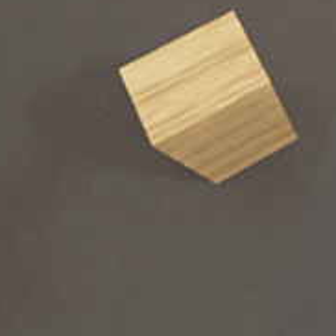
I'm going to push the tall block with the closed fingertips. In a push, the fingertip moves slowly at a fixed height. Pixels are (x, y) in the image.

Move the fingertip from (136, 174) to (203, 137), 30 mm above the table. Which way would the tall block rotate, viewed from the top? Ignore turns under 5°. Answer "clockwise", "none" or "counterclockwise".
none
